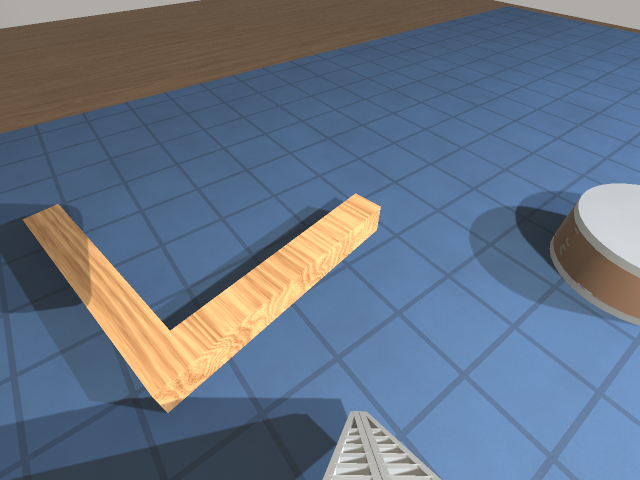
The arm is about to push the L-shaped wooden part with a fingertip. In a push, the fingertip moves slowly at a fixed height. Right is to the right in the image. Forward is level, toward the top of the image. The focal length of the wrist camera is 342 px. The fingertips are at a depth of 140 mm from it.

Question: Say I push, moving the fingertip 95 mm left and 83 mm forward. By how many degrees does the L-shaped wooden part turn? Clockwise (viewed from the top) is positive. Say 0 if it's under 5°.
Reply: 0

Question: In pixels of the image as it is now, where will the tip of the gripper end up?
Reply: [183, 269]

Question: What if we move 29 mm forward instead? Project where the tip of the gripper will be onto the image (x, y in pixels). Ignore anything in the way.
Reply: [353, 359]

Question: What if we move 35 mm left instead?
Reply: [272, 427]
